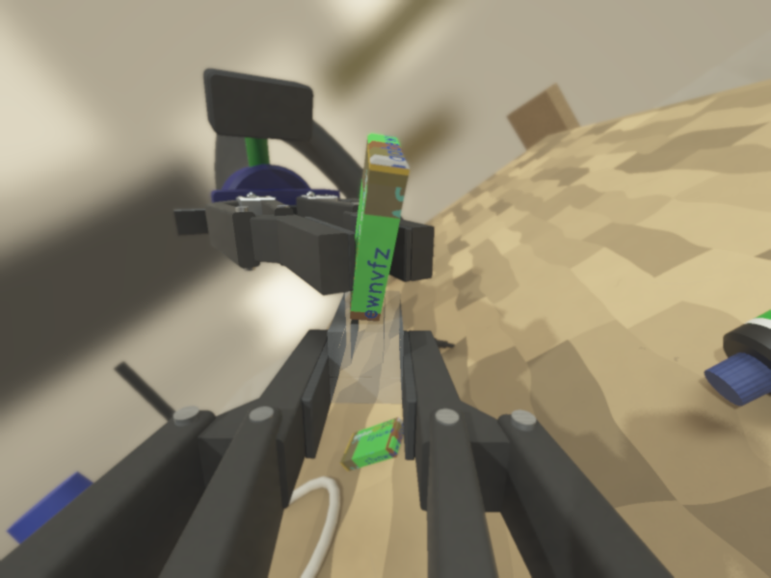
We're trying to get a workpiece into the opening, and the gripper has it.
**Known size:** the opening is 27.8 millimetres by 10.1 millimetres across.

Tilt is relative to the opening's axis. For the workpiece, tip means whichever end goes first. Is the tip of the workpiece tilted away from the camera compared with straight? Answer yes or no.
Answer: yes

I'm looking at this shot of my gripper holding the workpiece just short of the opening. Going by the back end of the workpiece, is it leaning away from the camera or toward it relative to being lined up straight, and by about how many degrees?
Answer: Toward the camera, 19°

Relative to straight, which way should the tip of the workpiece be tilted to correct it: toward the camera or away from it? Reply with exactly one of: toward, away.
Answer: toward

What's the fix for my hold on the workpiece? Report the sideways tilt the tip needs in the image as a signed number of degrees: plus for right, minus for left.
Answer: 8°

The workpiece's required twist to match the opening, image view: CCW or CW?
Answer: CW

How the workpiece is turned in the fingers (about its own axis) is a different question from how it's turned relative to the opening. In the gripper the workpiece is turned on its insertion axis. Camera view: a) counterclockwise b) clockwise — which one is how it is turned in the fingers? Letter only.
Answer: b

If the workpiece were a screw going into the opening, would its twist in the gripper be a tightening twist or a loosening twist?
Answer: It would be a tightening twist of 23 degrees.

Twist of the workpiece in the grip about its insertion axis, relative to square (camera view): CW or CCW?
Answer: CW

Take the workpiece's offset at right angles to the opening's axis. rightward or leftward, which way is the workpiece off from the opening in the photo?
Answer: leftward

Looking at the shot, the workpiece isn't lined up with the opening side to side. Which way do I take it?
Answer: Right
